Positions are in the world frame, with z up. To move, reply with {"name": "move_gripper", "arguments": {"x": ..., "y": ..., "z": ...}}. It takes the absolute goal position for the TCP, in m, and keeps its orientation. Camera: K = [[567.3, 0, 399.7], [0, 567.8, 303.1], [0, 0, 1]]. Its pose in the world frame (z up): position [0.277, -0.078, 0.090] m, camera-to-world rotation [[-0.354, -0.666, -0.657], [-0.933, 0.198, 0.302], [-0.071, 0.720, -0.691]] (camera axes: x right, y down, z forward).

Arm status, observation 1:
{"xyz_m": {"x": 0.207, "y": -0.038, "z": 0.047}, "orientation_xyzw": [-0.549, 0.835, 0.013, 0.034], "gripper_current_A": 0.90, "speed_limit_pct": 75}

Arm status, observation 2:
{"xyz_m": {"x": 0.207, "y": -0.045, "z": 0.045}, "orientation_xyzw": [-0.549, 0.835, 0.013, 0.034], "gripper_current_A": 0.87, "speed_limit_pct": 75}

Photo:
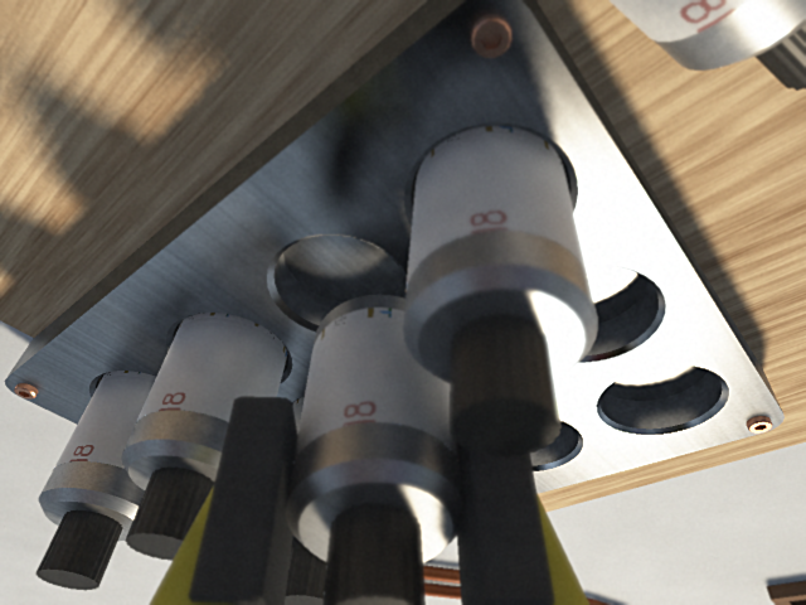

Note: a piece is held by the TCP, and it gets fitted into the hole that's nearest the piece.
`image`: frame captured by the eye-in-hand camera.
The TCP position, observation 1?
{"x": 0.207, "y": -0.038, "z": 0.047}

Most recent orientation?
[-0.549, 0.835, 0.013, 0.034]

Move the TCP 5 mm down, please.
{"name": "move_gripper", "arguments": {"x": 0.207, "y": -0.045, "z": 0.040}}

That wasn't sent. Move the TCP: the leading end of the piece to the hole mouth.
{"name": "move_gripper", "arguments": {"x": 0.215, "y": -0.039, "z": 0.037}}
